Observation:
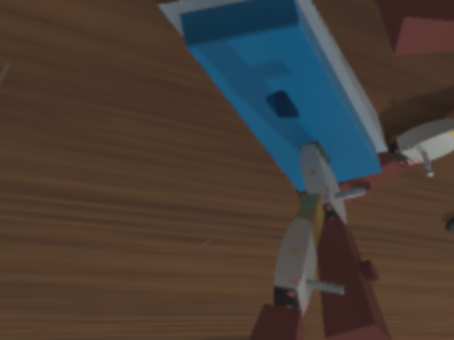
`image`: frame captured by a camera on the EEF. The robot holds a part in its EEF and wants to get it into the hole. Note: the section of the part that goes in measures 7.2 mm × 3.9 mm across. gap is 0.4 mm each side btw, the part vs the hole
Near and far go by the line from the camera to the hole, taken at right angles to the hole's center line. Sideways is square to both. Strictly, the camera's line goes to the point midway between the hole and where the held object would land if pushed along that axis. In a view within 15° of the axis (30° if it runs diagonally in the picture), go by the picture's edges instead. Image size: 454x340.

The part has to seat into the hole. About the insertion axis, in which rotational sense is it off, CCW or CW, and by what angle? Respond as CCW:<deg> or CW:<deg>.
CW:19
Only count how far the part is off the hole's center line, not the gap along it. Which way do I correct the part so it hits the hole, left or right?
left
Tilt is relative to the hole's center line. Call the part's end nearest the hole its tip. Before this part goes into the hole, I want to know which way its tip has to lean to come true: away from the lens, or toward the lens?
Toward the lens
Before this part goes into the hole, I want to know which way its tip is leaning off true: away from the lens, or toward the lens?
Away from the lens
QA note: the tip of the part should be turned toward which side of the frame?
Left
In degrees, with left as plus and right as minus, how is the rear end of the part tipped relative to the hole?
+19°
